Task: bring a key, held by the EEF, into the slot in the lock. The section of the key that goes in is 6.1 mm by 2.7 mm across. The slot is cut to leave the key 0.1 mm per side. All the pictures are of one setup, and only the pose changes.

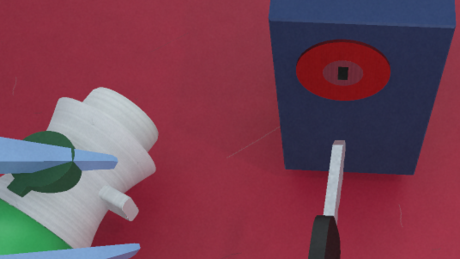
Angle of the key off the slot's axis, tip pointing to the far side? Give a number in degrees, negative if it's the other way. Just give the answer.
4

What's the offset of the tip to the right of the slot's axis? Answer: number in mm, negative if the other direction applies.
0

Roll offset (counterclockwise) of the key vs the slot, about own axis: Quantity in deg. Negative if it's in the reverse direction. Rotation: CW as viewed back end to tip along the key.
9

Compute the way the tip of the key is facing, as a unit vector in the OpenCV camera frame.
[0.12, -0.86, 0.49]

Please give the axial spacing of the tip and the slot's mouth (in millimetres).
27

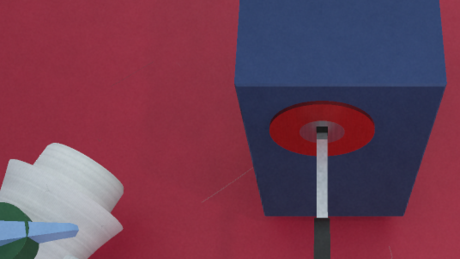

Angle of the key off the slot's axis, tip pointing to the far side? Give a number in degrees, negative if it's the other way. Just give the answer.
0

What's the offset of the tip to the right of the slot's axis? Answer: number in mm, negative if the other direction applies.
0

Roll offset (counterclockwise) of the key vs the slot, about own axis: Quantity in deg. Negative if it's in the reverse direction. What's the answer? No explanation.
0

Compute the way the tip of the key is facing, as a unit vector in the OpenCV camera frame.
[0.00, -0.92, 0.40]

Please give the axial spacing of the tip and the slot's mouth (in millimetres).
1

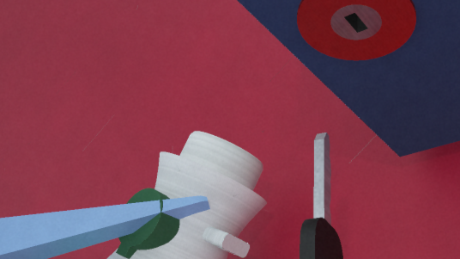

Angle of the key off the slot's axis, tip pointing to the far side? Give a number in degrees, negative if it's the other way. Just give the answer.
-3

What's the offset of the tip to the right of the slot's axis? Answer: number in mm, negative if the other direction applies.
-7

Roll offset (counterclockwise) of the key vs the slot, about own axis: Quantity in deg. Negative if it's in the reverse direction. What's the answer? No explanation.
-14

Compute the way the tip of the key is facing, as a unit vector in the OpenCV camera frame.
[0.00, -0.92, 0.40]

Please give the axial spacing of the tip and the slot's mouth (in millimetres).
14

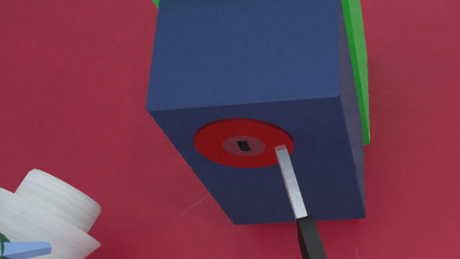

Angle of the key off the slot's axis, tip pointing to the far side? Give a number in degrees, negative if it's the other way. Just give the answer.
10

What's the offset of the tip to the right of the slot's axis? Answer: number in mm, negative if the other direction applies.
10

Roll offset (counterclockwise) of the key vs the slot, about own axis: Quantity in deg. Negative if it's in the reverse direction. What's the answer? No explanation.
-8

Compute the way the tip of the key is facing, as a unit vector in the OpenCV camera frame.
[-0.27, -0.82, 0.50]

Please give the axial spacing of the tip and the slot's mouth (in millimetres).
3

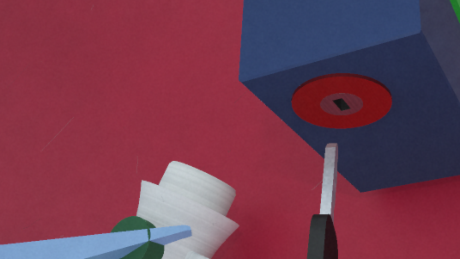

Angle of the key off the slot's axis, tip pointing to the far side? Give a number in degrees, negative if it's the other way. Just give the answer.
10

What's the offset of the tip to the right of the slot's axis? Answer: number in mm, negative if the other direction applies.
-3

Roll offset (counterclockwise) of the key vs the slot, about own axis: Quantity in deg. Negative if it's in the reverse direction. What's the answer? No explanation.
-16

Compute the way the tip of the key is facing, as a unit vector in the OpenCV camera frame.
[0.07, -0.84, 0.54]

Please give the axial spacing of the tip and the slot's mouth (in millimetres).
12

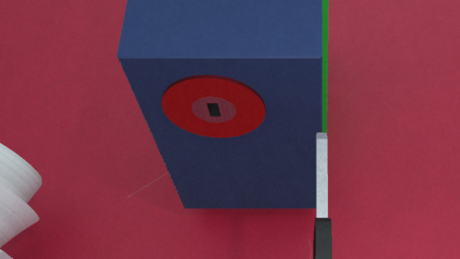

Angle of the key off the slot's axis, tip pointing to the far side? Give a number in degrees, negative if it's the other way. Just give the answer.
-4

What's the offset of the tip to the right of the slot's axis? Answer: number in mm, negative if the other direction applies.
29

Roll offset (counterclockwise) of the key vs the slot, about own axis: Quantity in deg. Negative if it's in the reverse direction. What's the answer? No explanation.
-2

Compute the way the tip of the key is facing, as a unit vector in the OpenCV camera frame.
[0.00, -0.92, 0.39]

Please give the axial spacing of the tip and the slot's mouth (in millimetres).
9

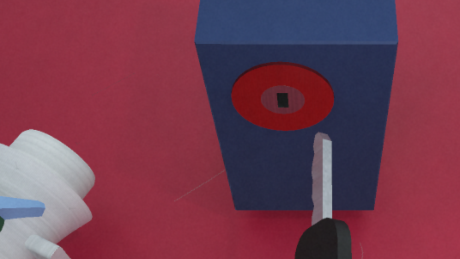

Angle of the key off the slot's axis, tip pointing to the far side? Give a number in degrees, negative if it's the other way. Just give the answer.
-7

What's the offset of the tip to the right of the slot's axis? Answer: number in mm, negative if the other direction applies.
11

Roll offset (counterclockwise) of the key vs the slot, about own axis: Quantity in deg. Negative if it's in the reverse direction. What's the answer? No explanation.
-29

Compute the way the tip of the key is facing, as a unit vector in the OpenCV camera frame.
[0.00, -0.92, 0.40]

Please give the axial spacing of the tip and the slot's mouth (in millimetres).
11
